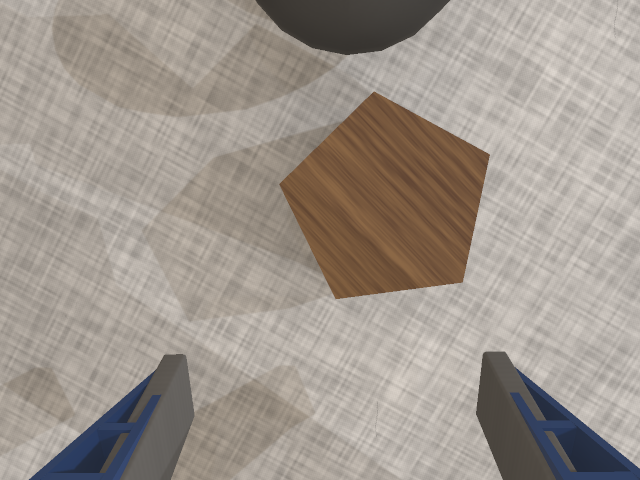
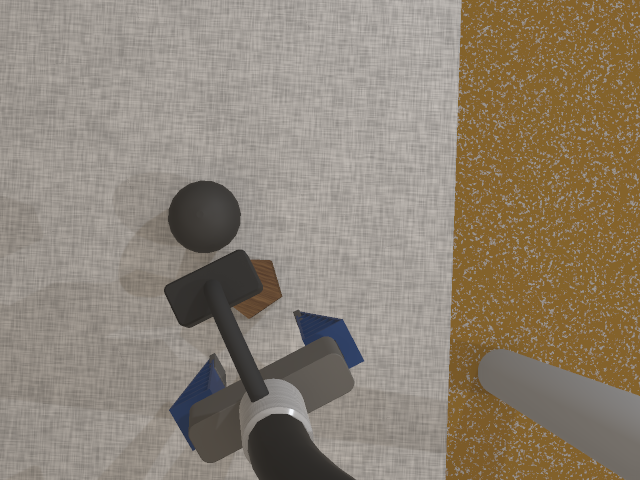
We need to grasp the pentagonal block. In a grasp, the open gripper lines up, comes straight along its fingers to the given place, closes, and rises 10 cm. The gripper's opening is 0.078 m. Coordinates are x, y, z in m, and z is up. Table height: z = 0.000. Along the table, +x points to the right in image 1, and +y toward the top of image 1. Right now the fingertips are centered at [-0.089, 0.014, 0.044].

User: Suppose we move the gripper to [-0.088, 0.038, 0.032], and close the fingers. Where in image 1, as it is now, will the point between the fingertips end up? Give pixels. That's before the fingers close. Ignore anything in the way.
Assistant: [337, 290]

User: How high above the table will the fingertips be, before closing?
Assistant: 0.032 m

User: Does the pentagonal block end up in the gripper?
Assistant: Yes

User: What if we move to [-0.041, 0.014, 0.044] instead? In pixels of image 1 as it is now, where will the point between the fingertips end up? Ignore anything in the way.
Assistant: [513, 386]

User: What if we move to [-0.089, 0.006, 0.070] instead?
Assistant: [337, 470]

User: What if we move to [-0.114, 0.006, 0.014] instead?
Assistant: [261, 373]

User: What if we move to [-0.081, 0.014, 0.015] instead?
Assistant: [357, 349]

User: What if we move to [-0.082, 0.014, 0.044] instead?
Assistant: [359, 384]

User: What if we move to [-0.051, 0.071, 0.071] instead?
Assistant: [528, 169]
